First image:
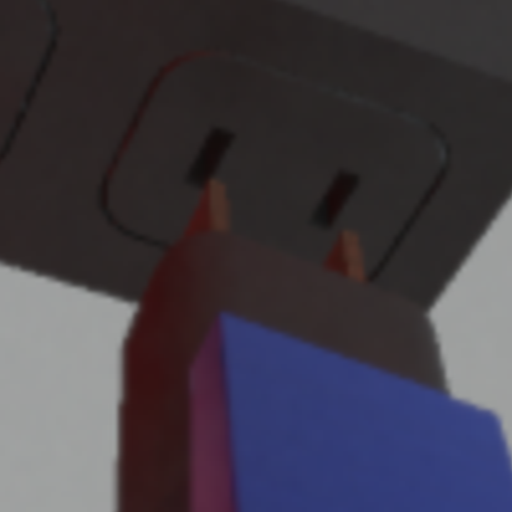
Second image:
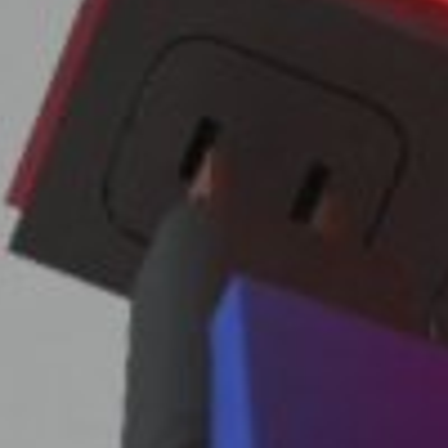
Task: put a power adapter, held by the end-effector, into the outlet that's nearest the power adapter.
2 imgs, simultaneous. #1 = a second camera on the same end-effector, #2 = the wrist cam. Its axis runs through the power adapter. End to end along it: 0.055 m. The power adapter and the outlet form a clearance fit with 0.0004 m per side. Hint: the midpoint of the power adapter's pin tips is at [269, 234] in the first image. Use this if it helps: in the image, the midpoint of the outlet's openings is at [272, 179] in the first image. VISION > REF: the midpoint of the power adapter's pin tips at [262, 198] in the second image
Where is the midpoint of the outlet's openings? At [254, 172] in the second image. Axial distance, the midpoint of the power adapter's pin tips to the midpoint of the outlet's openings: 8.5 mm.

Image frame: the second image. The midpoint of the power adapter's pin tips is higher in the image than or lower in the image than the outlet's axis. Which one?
Lower
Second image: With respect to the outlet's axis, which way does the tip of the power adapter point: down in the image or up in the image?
Up
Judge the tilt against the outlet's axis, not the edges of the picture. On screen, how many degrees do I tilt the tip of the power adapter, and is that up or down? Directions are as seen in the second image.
14°, down
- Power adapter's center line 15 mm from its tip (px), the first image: [276, 319]
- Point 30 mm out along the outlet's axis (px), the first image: [283, 416]
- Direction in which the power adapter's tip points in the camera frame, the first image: [0.01, -0.56, 0.83]
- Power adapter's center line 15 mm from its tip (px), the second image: [267, 271]
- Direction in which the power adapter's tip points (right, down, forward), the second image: [0.01, -0.56, 0.83]
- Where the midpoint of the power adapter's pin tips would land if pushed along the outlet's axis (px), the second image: [259, 180]
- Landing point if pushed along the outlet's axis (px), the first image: [266, 173]
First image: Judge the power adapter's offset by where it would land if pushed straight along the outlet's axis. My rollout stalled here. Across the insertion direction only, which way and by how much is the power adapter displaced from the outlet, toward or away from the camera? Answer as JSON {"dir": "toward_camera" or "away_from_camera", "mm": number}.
{"dir": "toward_camera", "mm": 0.8}
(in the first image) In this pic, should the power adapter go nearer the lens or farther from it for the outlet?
Farther
